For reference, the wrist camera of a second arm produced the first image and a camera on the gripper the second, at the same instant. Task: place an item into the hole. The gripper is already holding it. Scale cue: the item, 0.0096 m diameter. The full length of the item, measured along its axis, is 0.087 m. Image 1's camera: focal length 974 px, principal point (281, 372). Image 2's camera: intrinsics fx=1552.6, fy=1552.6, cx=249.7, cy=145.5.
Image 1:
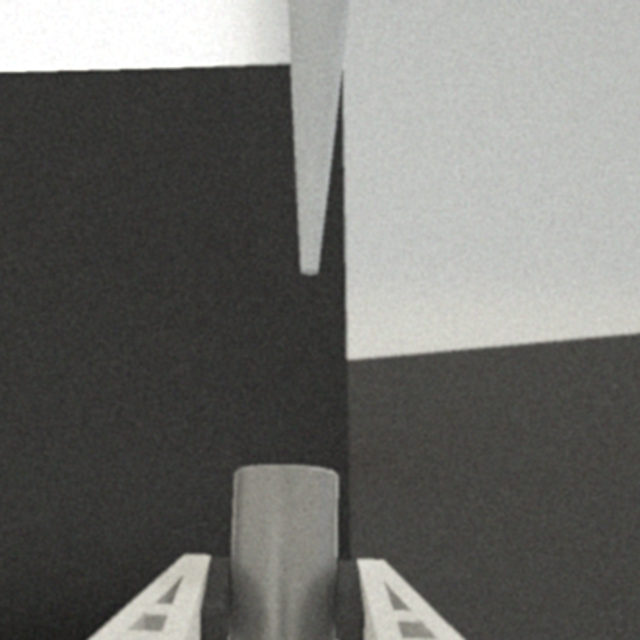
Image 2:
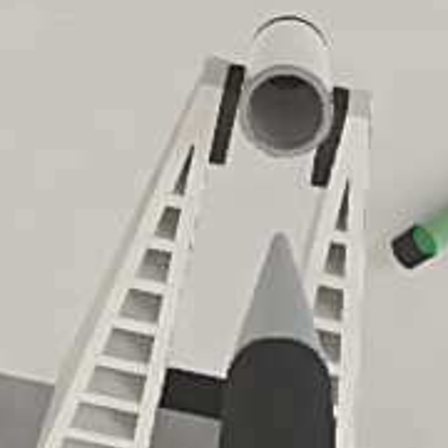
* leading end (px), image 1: (309, 271)
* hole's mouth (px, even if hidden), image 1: (286, 472)
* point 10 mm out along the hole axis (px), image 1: (288, 393)
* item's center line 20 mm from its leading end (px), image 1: (314, 116)
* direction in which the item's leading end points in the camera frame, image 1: [-0.04, 0.97, -0.23]
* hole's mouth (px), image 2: (285, 112)
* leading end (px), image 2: (279, 240)
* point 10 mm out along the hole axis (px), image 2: (284, 127)
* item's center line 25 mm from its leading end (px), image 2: (279, 307)
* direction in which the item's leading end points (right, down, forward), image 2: [0.02, -0.22, 0.97]
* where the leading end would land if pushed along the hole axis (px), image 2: (282, 196)
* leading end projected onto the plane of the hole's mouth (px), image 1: (305, 458)
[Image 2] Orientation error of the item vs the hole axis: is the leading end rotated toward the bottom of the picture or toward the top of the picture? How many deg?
1° up
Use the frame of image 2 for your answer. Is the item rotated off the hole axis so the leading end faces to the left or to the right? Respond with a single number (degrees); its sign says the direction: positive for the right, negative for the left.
-1
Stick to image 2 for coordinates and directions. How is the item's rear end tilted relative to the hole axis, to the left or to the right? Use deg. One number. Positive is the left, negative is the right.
-1
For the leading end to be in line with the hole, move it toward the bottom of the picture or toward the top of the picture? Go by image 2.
up
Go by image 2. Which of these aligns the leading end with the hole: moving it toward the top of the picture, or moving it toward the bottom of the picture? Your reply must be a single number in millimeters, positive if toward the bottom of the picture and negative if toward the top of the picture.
-11
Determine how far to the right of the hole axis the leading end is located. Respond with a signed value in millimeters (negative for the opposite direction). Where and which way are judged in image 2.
0
